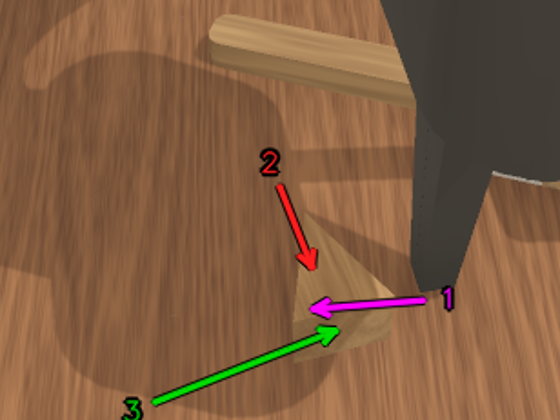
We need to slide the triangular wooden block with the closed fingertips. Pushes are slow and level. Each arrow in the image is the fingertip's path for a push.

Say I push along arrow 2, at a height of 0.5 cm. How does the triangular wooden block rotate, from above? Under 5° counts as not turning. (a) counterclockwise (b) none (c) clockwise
b
